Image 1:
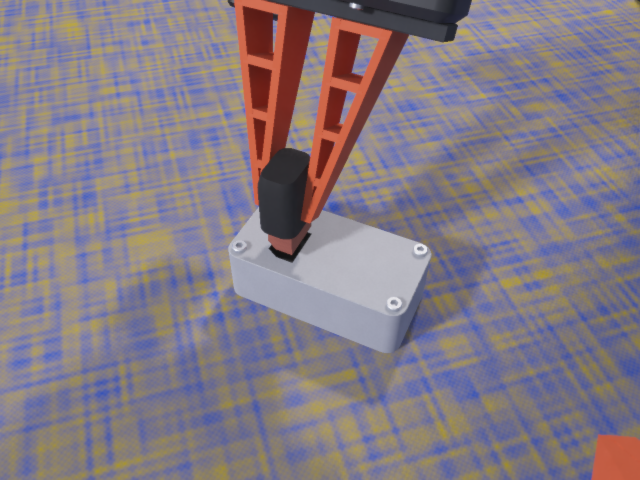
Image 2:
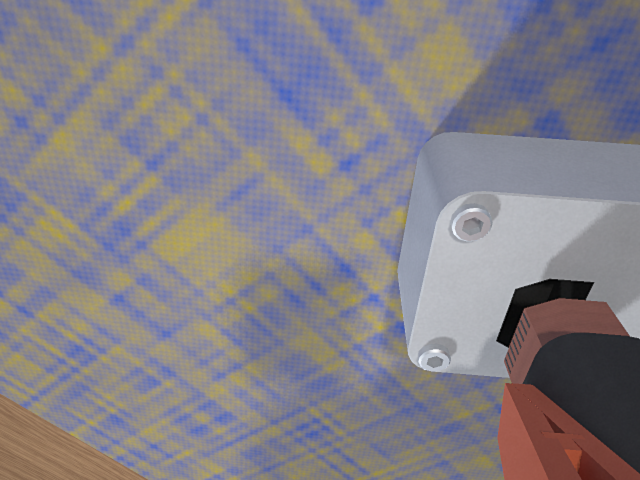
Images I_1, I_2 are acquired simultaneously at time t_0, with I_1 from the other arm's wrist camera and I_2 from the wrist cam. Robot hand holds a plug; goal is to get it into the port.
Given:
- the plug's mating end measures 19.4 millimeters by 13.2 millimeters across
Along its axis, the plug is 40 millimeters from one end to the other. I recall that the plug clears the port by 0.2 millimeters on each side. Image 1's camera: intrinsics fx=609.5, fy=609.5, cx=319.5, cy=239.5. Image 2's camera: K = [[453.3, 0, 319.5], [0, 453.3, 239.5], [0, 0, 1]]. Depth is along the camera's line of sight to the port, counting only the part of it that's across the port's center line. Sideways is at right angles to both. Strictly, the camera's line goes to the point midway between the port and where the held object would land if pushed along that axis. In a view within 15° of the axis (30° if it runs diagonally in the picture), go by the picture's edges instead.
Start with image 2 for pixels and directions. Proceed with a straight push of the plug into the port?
Yes. It's lined up and straight, so push it straight in.
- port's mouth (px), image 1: (288, 243)
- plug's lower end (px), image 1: (288, 235)
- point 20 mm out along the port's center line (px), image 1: (287, 211)
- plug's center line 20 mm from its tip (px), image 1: (287, 203)
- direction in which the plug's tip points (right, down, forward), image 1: [-0.01, 0.68, 0.73]
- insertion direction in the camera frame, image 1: [-0.01, 0.68, 0.73]
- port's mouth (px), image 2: (540, 318)
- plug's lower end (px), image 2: (548, 337)
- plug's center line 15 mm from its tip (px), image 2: (582, 406)
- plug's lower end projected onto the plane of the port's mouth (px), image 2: (539, 319)
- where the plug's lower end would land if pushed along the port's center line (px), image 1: (288, 243)
